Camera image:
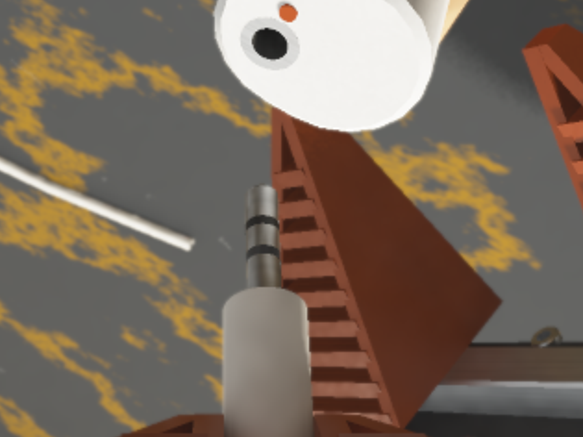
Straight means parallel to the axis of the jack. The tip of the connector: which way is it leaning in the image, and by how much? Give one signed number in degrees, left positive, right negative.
19°
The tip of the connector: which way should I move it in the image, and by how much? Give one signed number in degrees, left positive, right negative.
-19°
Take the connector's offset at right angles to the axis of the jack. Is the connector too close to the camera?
No.
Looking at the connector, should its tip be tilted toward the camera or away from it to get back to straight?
away
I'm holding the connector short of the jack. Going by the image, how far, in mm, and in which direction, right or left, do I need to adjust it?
5 mm, left
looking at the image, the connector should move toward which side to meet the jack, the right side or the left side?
the left side
